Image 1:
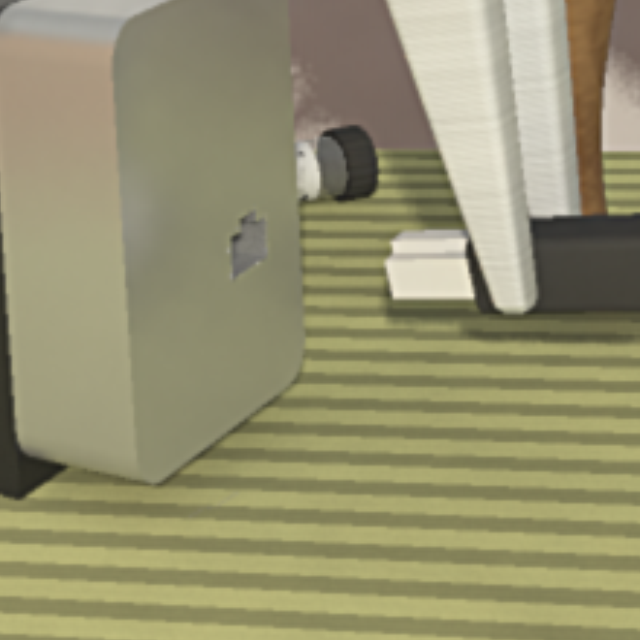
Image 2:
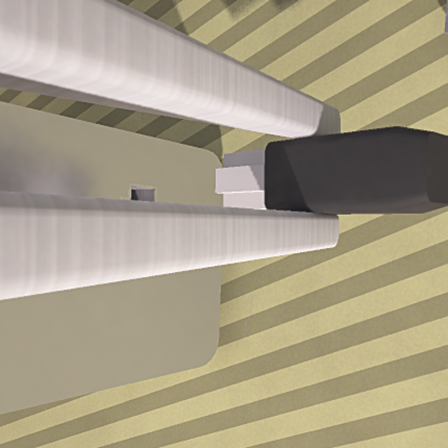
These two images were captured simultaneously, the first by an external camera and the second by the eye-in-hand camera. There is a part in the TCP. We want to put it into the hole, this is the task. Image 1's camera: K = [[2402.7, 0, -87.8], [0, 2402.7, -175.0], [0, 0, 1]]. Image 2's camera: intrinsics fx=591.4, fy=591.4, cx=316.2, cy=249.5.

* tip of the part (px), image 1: (403, 267)
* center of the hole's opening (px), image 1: (248, 247)
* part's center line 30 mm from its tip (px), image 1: (573, 263)
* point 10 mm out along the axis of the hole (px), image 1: (301, 255)
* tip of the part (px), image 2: (234, 182)
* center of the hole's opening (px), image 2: (142, 213)
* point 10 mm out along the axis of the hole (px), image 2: (174, 213)
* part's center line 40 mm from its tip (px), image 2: (391, 172)
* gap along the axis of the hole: 25.3 mm
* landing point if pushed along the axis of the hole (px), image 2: (150, 185)
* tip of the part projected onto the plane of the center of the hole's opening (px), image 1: (268, 247)
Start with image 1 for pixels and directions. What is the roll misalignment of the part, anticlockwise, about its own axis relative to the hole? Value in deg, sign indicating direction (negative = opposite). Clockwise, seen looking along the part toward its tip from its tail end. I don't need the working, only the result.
1
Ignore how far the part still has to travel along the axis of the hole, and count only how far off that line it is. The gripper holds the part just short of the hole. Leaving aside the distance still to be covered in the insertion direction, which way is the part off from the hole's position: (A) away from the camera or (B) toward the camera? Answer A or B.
A
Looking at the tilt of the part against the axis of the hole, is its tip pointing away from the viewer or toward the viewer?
away
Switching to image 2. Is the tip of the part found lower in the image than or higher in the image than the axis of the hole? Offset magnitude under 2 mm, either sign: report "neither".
higher
